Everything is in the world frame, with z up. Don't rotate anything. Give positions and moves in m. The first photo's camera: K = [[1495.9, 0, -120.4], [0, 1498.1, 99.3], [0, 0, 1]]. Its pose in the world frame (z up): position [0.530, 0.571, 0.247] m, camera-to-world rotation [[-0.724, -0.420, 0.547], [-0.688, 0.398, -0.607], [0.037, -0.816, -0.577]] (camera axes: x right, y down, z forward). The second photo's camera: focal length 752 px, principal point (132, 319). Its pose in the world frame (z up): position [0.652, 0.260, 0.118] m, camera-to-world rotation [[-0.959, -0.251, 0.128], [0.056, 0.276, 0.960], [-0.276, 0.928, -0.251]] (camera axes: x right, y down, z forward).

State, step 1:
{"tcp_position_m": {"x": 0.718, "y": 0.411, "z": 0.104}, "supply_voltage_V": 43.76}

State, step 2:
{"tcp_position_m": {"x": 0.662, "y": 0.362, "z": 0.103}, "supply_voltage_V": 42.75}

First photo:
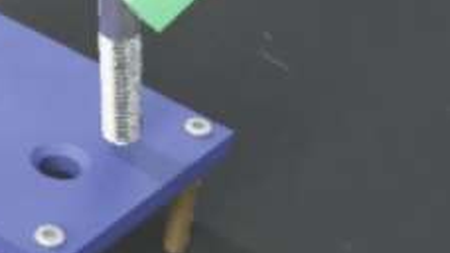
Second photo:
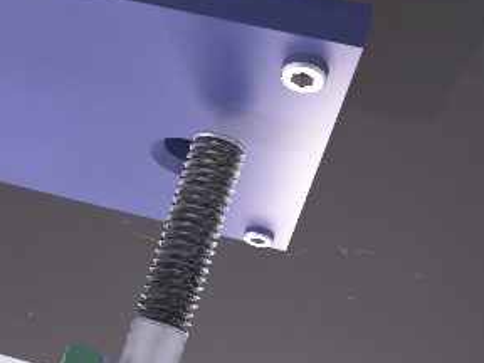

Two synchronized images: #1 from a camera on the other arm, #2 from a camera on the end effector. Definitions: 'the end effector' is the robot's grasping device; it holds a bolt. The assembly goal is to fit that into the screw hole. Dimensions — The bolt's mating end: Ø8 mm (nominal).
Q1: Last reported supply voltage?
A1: 42.75 V

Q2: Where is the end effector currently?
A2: {"x": 0.662, "y": 0.362, "z": 0.103}

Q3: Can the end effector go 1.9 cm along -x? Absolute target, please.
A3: {"x": 0.643, "y": 0.362, "z": 0.103}

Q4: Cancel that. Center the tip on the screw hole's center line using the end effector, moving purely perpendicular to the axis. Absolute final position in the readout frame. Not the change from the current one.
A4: {"x": 0.667, "y": 0.375, "z": 0.103}

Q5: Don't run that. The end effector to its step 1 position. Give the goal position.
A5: {"x": 0.718, "y": 0.411, "z": 0.104}
